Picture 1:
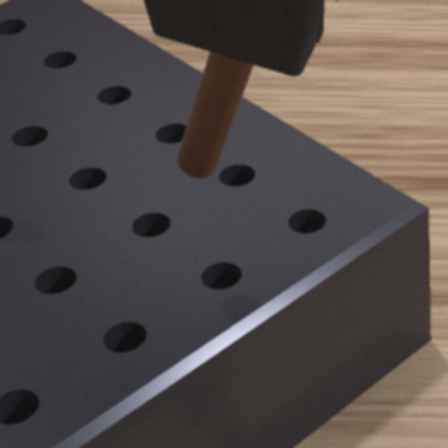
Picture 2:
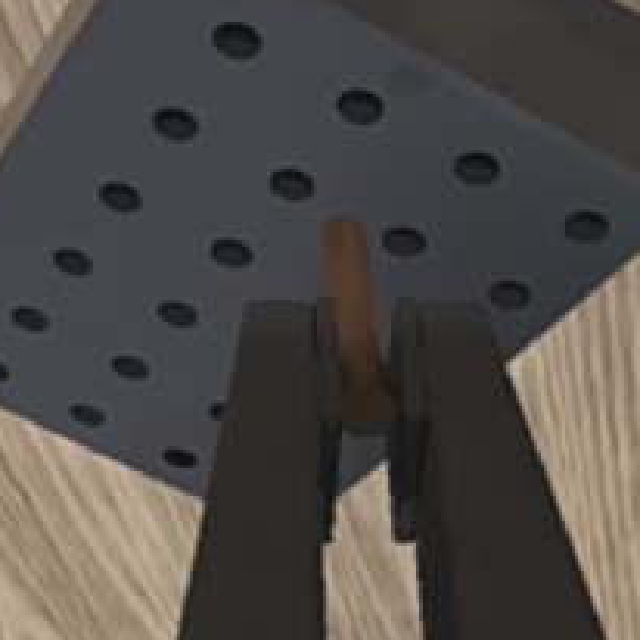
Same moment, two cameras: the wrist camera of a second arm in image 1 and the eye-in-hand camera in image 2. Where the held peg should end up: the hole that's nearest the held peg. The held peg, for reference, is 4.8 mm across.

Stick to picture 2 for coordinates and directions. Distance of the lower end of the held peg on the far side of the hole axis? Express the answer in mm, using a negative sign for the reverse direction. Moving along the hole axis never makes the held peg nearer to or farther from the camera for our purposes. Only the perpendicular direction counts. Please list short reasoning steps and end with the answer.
Picture 2: tip at x=342, y=235, hole at x=359, y=106
Picture 1: tip at x=196, y=162, hole at x=221, y=275
Let g be the gap along the axis, d the offset away from picture 2's camera, and s the offset to the right in picture 2
s ≈ 0.8 mm
In picture 2 it looks 13.4 mm out along the axis: 0.69 g + 0.73 d = 13.4
In picture 1 it looks 0.2 mm across the axis (right is positive): -0.8 d - 0.59 s = 0.2
Solving: g = 20.3 mm, d = -0.8 mm
So: -0.8

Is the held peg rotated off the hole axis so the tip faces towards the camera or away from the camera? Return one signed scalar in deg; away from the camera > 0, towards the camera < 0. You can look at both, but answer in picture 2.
+27

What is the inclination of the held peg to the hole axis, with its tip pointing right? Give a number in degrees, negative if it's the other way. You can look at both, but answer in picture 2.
-7

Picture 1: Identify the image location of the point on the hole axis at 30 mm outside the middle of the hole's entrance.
x=179, y=90

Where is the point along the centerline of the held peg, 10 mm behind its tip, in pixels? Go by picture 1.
x=213, y=114

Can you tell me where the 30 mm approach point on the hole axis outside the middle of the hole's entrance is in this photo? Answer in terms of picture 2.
x=319, y=310

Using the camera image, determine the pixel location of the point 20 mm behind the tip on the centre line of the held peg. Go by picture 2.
x=353, y=317

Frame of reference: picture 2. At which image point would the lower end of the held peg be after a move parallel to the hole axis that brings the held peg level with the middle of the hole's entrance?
x=367, y=102

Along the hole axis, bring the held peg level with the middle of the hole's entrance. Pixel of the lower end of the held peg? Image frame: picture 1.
x=223, y=280
